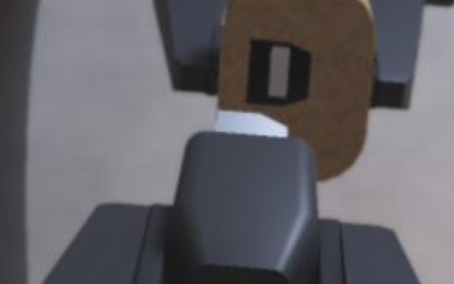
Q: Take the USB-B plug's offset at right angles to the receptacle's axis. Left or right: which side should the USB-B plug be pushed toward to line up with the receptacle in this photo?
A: right
